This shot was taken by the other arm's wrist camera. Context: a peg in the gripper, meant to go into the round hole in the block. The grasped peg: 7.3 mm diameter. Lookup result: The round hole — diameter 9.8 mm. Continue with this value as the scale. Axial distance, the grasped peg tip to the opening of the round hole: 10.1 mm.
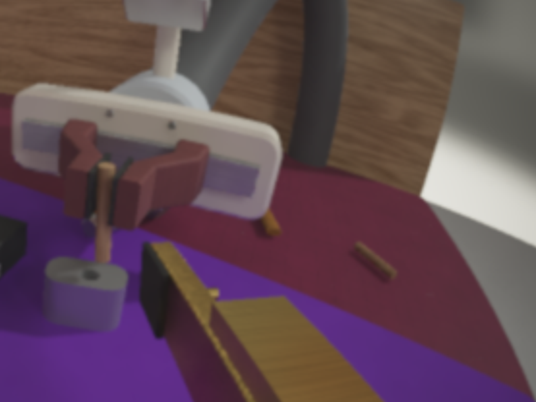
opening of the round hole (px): (90, 274)
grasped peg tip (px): (102, 259)
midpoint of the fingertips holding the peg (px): (100, 199)
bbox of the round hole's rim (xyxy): [79, 269, 100, 280]
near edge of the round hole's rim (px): (89, 280)
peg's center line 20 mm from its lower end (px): (104, 220)
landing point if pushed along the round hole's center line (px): (99, 278)
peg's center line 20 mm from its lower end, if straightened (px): (107, 221)

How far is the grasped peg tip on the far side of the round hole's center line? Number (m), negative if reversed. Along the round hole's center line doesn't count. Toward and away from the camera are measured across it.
-0.002

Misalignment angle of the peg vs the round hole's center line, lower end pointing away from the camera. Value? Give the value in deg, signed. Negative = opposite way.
-3

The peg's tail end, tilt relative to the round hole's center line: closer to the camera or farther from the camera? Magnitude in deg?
3 degrees farther
